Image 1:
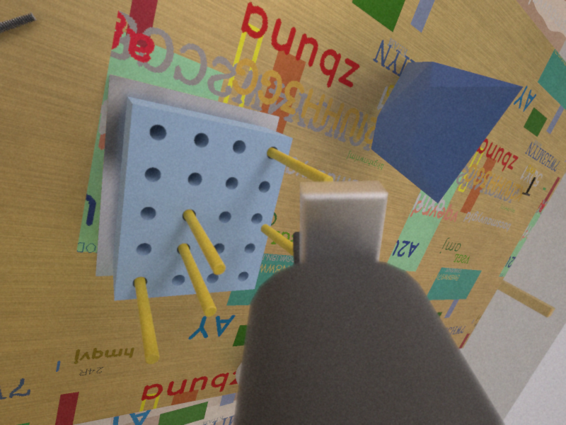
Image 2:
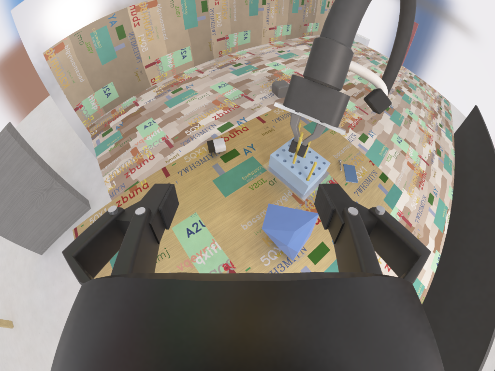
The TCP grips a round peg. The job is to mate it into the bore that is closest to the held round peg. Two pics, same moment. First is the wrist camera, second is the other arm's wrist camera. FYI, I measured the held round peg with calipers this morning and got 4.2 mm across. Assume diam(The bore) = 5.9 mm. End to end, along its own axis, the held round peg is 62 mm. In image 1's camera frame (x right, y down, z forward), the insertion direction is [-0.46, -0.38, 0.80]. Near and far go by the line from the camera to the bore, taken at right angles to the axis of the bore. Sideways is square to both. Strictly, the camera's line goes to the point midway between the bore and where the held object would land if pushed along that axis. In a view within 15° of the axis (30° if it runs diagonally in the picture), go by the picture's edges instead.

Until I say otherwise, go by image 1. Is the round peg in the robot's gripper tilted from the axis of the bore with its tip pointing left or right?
left
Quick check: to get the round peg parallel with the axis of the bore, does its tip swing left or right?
right
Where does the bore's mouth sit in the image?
(256, 218)
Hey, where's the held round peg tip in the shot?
(264, 228)
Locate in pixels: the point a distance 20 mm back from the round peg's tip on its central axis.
(289, 247)
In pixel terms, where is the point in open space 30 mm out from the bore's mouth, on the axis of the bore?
(286, 248)
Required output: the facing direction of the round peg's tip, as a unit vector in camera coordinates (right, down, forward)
[-0.57, -0.35, 0.75]
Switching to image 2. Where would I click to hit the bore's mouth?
(292, 166)
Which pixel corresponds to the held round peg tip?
(293, 162)
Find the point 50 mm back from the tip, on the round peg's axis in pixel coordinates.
(299, 143)
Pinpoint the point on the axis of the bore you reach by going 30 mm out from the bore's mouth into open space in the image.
(296, 155)
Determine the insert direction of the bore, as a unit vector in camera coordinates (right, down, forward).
[0.00, 0.52, 0.85]
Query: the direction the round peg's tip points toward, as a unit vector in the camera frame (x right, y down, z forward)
[0.06, 0.43, 0.90]
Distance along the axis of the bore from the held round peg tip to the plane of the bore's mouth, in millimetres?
10.1 mm
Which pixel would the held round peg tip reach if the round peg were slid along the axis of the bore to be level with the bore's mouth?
(292, 166)
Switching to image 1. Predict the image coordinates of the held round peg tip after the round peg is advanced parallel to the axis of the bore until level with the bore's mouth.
(255, 219)
